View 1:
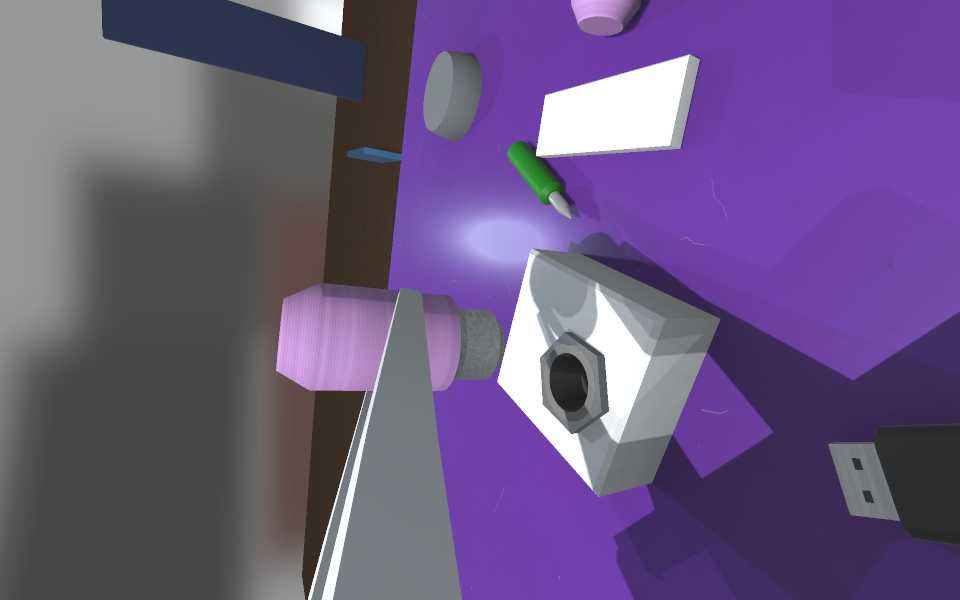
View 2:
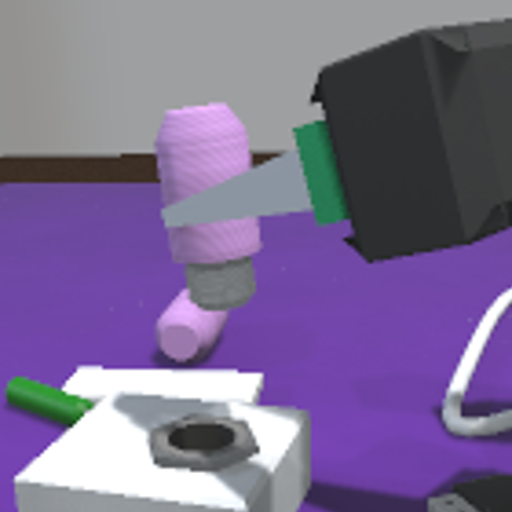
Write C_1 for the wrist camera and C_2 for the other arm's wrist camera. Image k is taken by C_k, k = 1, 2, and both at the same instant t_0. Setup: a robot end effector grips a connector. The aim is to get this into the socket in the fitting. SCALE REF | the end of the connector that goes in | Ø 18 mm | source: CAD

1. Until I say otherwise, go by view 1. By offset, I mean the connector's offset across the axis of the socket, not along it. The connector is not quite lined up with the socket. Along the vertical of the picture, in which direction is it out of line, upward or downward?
Upward
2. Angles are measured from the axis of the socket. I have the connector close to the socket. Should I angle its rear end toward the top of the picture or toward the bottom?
Bottom
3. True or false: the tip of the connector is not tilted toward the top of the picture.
True
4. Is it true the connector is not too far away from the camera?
Yes
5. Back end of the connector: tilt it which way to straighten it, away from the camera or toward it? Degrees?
Toward the camera, 4°
